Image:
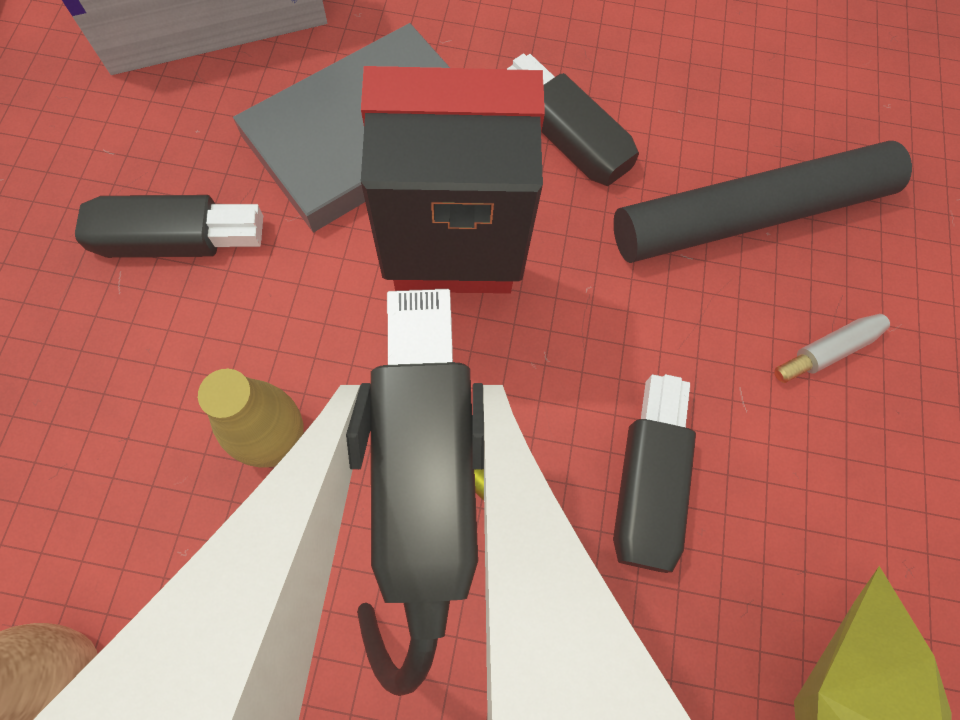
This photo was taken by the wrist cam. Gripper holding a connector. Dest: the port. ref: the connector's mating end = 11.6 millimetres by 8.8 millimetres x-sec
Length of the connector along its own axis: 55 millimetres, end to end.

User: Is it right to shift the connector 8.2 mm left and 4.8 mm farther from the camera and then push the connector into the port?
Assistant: Not yet. That move goes the wrong way. Tilt the connector's back end 3 degrees left and 4 degrees closer to the camera, pivoting on its tip. Shift the connector 8.2 mm right and 4.8 mm farther from the camera. Then slide it straight in.
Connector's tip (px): (419, 296)
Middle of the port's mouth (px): (462, 213)
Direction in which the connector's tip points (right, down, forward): [-0.04, -0.96, 0.26]
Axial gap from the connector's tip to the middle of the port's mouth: 21.7 mm
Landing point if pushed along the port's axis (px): (422, 199)
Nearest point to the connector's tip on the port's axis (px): (461, 307)
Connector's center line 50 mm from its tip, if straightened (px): (411, 568)
